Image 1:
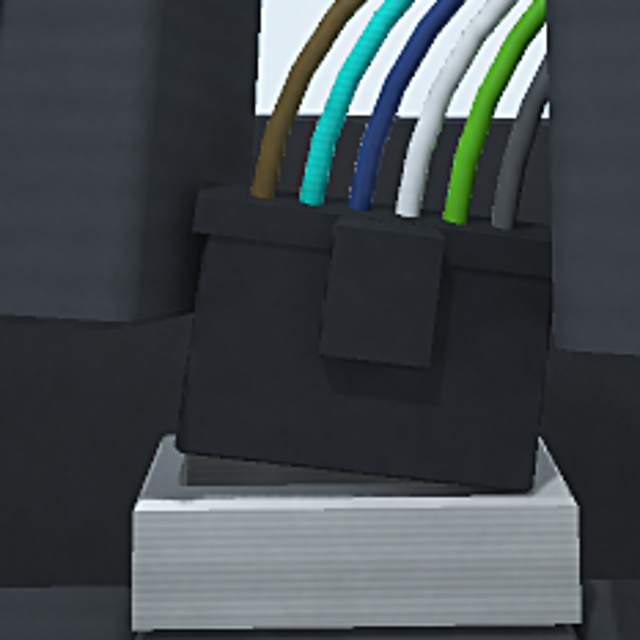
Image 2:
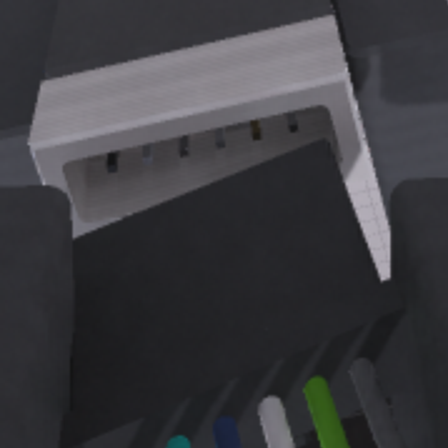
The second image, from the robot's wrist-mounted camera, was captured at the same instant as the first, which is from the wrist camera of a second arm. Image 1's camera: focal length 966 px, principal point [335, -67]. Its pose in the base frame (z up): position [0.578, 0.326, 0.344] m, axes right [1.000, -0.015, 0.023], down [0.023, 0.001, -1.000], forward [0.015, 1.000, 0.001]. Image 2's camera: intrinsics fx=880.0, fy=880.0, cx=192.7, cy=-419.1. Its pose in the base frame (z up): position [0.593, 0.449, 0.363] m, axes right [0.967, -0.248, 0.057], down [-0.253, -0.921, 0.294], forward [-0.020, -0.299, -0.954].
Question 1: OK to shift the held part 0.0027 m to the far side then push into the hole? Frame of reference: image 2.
No. That move goes the wrong way. Tilt the held part's tail end 8 degrees left, pivoting on its leading end. Roll it 3 degrees clockwise, as seen from its tail end. Move the held part 0.0027 m to the near side. Then push it straight in.

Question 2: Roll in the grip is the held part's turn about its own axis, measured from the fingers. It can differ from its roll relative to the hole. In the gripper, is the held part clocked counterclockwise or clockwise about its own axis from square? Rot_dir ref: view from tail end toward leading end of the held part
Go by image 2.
counterclockwise
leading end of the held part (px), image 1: [351, 454]
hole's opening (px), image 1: [353, 462]
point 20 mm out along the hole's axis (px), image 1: [351, 138]
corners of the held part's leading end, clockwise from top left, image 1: [181, 416], [511, 454], [535, 496], [172, 454]
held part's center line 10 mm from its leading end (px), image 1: [373, 284]
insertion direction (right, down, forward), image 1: [0.00, 0.99, -0.11]
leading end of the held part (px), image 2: [209, 212]
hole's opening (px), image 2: [202, 164]
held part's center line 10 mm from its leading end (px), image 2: [233, 343]
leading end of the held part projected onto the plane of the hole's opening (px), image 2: [208, 194]
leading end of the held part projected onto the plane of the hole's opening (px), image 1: [351, 483]

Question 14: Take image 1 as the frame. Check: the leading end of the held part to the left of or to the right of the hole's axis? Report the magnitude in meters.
0.0001 m left
